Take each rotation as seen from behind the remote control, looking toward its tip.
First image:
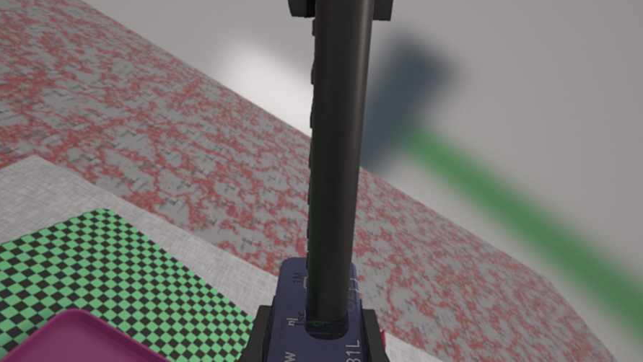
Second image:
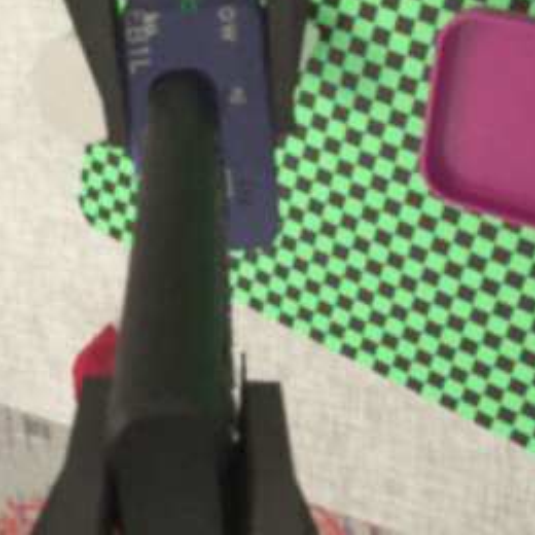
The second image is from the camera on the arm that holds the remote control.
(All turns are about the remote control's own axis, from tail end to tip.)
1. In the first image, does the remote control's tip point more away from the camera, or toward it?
Away
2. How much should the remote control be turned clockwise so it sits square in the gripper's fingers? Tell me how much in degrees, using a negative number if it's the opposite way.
7.4
